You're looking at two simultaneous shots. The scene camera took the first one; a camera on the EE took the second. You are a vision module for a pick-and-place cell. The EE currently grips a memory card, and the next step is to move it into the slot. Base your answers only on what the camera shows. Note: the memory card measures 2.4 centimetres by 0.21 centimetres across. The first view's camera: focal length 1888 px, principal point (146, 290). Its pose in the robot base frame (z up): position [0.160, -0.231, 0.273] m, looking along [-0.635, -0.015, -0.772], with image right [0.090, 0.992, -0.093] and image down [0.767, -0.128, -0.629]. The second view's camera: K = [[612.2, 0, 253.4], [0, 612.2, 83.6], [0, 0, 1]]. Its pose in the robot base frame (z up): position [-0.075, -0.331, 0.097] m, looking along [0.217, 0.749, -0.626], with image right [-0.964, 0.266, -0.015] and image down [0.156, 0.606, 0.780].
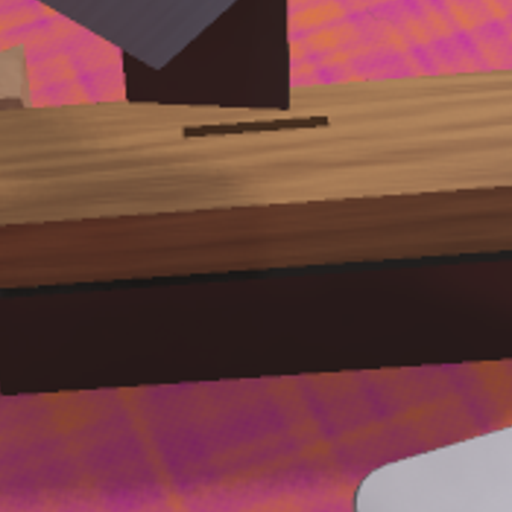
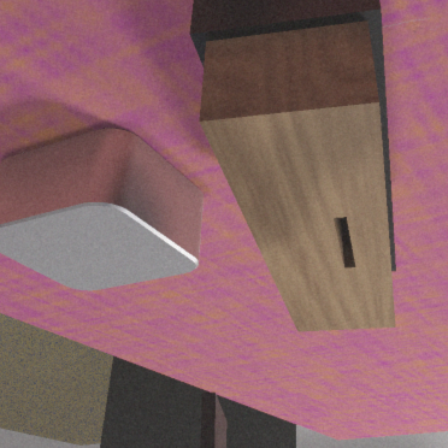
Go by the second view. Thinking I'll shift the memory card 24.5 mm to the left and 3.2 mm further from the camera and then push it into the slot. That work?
No. That move goes the wrong way. Turn the memory card 9 degrees anticlockwise, as seen from its back end. Shift the memory card 24.5 mm to the right and 3.2 mm further from the camera. Then guide it straight in.
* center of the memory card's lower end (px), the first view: (208, 102)
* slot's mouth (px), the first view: (255, 126)
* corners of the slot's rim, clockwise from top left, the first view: (182, 127), (327, 115), (328, 126), (183, 137)
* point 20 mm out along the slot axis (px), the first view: (249, 39)
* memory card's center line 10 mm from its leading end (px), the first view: (204, 51)
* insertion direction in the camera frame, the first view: [0.09, 0.63, 0.77]
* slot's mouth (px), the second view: (345, 244)
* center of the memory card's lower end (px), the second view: (215, 407)
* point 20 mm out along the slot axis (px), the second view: (354, 348)
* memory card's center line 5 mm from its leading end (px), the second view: (214, 441)
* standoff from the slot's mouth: 30.4 mm
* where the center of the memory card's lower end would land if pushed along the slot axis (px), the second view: (223, 238)
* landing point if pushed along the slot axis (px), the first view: (221, 236)
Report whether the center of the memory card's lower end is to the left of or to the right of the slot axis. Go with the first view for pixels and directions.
left
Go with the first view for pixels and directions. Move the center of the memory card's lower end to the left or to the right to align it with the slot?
right
